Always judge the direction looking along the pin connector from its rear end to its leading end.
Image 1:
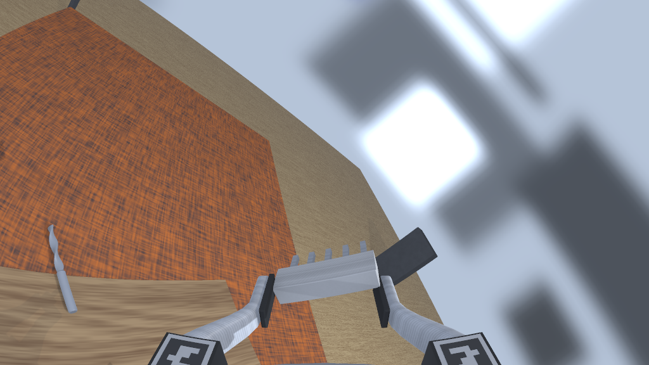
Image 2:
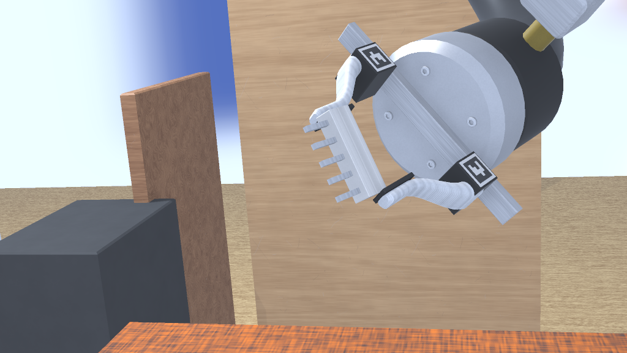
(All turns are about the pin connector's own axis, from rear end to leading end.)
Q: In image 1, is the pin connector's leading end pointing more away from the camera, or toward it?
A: away

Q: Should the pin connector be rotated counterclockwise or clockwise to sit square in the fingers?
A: clockwise
